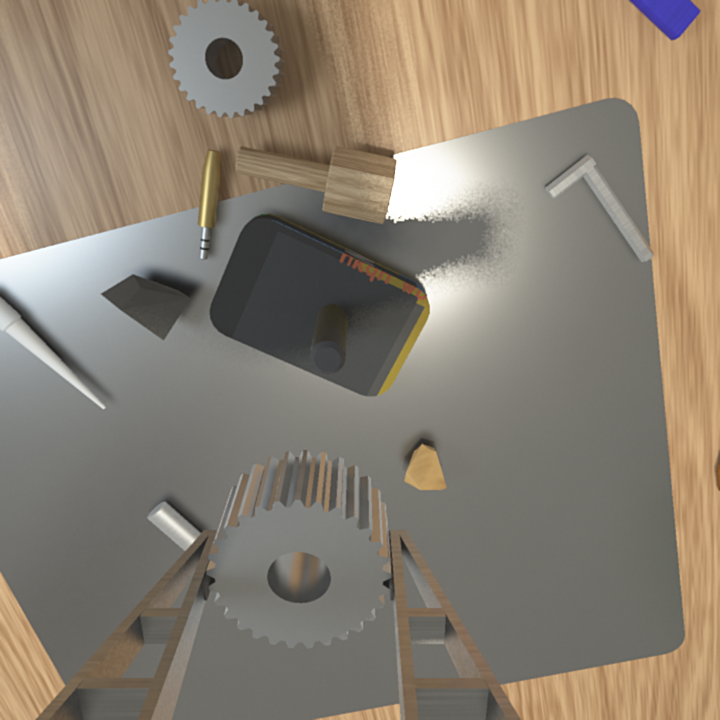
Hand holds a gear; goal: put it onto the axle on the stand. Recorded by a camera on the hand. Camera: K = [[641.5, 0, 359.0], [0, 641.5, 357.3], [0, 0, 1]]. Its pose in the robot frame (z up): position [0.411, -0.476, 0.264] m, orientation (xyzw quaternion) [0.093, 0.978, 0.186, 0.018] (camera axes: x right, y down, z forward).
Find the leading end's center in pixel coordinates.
(306, 521)

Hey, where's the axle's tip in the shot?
(327, 359)

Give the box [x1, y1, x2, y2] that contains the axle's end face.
[314, 347, 340, 371]

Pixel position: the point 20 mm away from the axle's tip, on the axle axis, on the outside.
(324, 382)

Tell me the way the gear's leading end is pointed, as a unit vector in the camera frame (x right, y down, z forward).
[0.00, -0.37, 0.93]

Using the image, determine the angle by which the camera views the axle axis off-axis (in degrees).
22

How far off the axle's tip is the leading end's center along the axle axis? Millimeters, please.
79.3 mm

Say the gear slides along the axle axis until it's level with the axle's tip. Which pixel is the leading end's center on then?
(323, 384)

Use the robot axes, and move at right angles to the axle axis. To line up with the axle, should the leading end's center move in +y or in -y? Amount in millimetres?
9.1 mm -y

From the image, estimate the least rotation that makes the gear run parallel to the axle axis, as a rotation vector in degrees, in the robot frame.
[0, 0, 0]

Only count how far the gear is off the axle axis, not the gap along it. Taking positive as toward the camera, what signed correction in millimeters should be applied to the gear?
+9.6 mm

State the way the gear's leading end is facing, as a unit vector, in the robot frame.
[0.00, 0.00, -1.00]

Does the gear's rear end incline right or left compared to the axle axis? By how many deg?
0 deg

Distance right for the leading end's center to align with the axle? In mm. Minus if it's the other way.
0.1

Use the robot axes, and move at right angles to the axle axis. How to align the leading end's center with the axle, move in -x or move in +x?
-x
